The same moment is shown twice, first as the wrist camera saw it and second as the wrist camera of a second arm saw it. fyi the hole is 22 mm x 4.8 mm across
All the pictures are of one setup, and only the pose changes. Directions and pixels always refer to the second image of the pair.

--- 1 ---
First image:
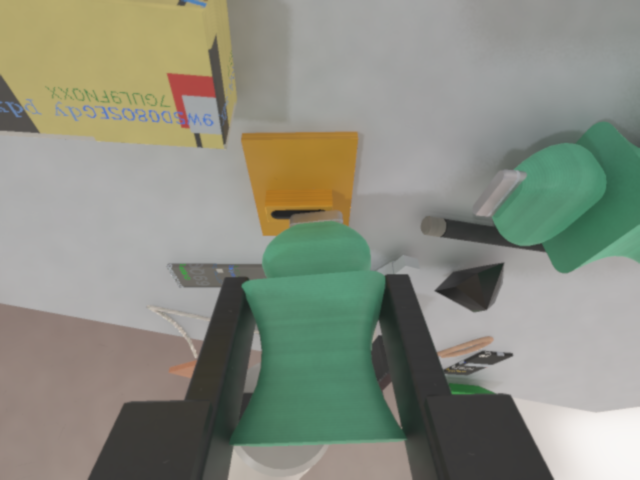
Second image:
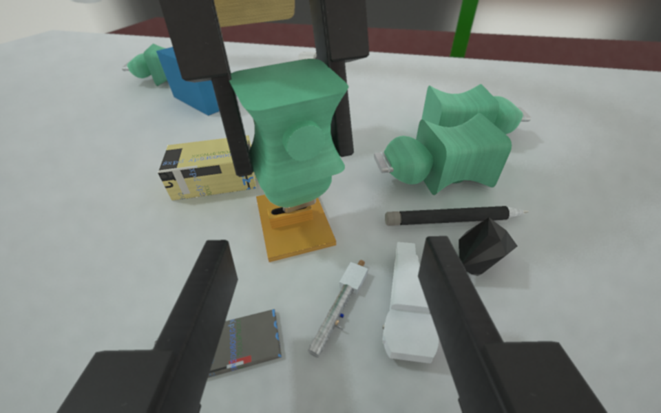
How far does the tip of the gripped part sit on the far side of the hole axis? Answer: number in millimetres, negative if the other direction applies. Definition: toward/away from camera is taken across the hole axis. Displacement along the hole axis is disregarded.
0.4
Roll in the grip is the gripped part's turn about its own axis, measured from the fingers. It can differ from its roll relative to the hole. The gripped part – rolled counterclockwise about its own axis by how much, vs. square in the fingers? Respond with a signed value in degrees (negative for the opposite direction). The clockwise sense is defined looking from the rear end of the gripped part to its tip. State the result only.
7.6
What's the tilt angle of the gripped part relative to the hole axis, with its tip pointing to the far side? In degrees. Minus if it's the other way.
3.8
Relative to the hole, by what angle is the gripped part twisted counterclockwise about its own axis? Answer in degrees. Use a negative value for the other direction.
7.6
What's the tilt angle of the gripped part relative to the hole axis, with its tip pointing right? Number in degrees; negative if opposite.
-0.9
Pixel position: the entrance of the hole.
[289, 208]

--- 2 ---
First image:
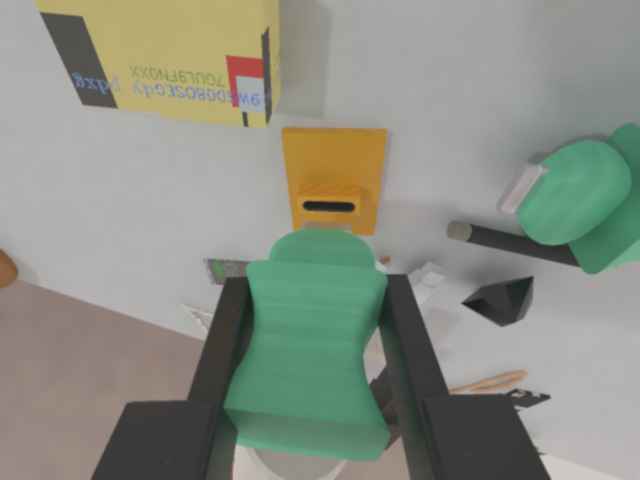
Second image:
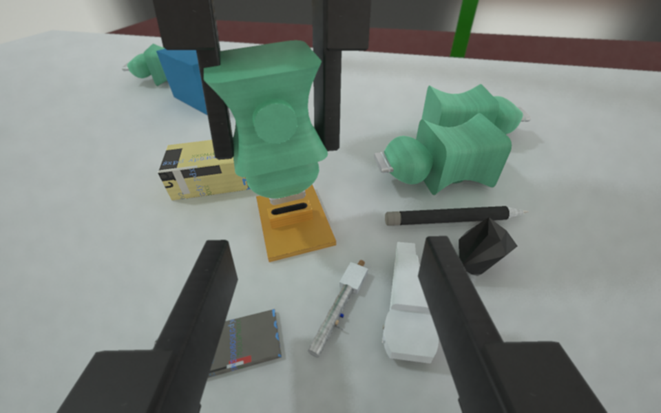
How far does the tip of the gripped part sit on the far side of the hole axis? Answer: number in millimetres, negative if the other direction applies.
-2.2
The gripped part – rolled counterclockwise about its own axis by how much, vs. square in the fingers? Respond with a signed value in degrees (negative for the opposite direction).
1.7
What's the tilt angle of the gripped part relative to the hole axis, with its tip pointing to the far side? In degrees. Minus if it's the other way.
0.2
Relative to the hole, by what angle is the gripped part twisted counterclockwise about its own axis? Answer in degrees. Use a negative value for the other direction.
0.0
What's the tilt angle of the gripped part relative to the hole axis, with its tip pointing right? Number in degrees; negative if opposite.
1.7
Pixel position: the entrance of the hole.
[289, 208]

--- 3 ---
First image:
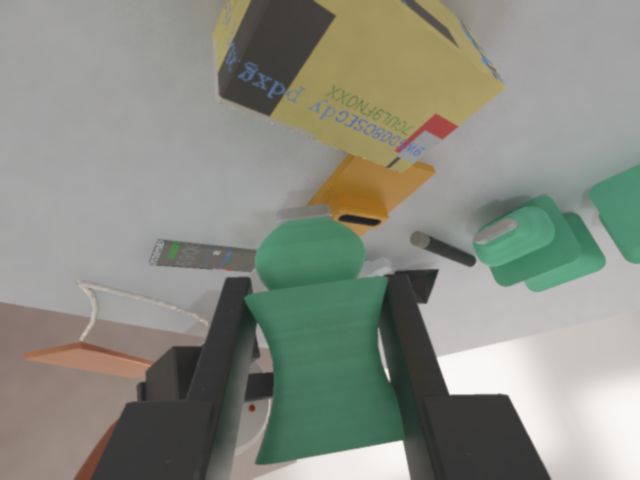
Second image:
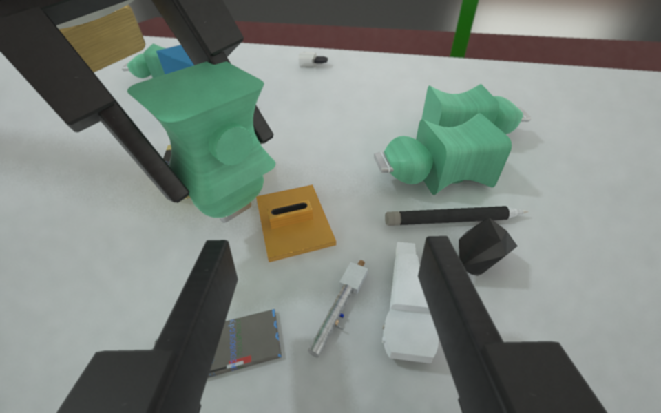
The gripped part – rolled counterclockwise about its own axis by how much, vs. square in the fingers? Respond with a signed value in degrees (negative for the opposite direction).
-1.3
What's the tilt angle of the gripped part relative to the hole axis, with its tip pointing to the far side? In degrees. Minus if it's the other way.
4.8
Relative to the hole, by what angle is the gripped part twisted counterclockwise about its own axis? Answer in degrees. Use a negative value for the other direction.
28.8
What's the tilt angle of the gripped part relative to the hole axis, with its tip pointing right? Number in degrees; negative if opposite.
-1.1
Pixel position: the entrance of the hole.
[289, 208]

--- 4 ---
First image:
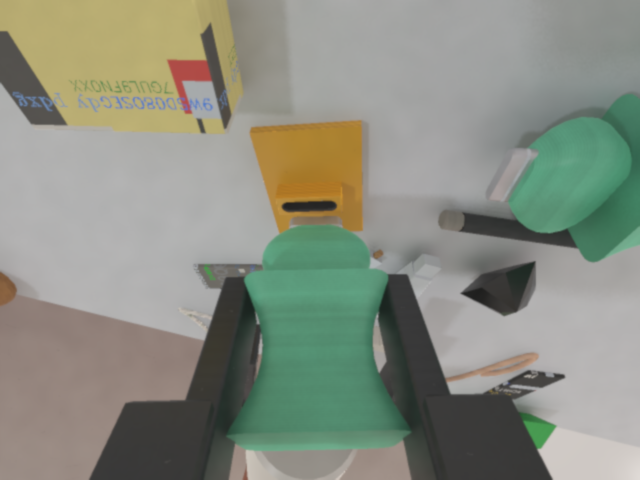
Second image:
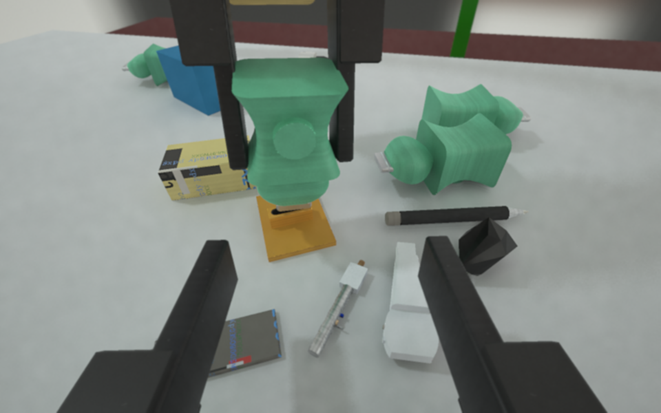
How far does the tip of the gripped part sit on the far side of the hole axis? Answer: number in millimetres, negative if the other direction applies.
-3.7
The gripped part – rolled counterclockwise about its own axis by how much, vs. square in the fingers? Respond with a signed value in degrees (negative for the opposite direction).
0.4
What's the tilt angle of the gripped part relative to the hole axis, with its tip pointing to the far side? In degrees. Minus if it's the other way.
2.9
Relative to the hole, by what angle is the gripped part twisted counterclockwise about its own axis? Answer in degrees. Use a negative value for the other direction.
-5.6
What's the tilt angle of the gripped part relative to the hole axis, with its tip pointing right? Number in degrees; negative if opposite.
-4.2
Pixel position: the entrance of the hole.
[289, 208]

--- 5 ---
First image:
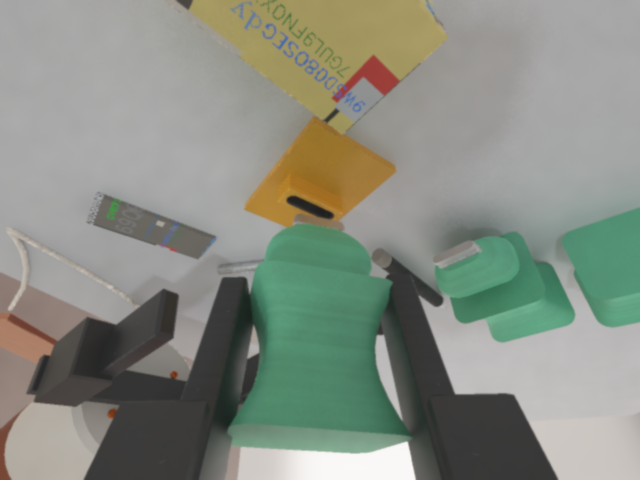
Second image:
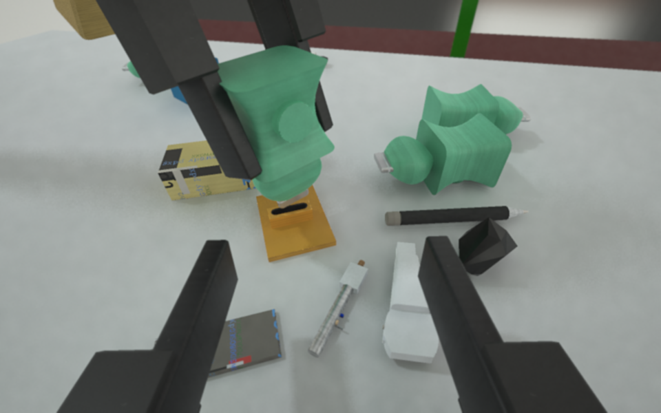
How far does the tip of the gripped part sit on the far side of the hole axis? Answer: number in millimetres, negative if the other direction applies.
1.2
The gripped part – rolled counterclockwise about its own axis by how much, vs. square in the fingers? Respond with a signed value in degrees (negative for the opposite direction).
-15.0
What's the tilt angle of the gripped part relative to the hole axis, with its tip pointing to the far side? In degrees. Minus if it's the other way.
0.2
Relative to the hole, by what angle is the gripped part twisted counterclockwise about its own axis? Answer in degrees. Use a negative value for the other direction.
20.4
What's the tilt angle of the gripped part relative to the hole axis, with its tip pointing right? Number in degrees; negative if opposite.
2.9
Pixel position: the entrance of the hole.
[289, 208]

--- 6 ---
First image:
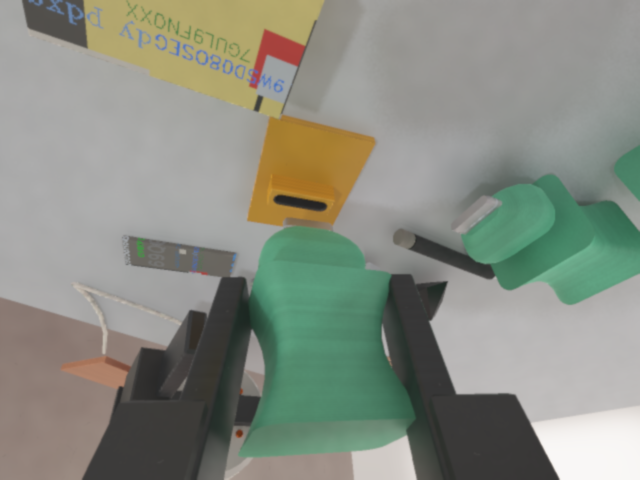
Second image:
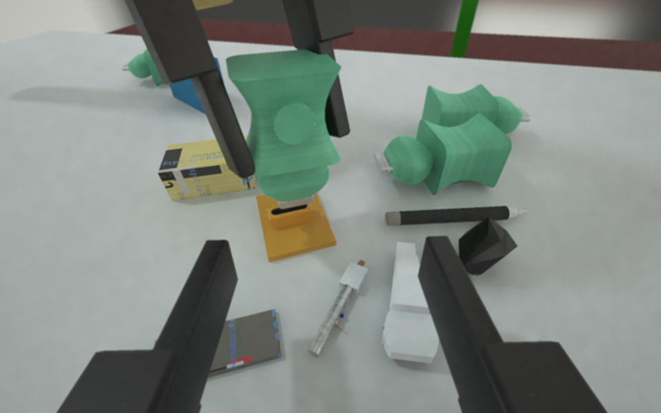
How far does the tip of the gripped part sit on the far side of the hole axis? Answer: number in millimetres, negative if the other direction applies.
-3.9
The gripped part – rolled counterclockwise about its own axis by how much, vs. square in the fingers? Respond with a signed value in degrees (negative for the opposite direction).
-17.3
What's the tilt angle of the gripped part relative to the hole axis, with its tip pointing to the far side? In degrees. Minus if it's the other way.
-2.7
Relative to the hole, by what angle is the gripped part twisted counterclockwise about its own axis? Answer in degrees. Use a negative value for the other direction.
0.2
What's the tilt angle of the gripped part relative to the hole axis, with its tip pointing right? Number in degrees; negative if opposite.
-1.5
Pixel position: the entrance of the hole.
[289, 208]
